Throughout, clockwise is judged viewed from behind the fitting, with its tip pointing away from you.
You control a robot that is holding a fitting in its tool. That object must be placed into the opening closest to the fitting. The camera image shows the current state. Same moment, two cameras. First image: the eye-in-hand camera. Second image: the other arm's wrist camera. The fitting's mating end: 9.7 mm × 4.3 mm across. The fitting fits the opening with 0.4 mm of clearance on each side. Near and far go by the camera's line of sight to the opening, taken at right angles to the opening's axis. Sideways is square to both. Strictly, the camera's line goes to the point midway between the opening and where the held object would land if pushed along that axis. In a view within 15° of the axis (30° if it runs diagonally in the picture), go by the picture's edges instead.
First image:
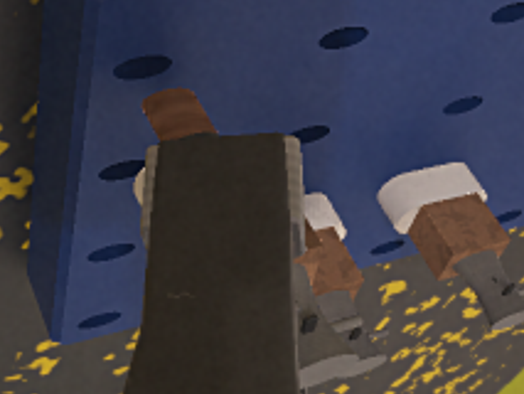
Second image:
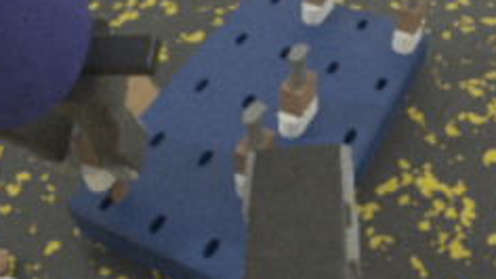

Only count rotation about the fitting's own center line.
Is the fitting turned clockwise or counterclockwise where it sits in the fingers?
Clockwise
